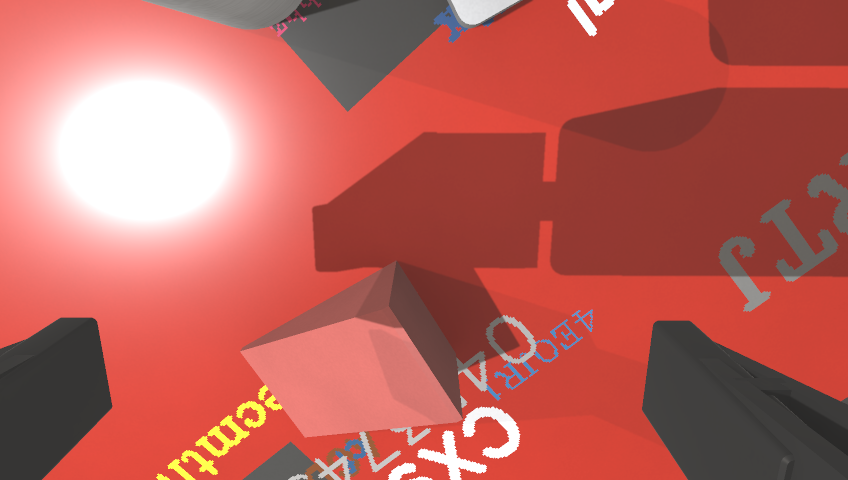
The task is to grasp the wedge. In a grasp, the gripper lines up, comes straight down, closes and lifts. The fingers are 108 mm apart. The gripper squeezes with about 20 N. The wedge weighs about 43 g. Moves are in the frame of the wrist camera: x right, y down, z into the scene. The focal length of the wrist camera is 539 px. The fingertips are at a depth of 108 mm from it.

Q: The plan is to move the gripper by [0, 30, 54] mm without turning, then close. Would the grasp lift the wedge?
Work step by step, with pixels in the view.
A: Open fingertips: [214, 421] and [573, 423]
Their height above the table: 23 mm
Way in: clear.
The fingers overlap it by 12 mm from their tips.
They meet a corner or a slope.
That's too steep for friction to hold.
Answer: No.
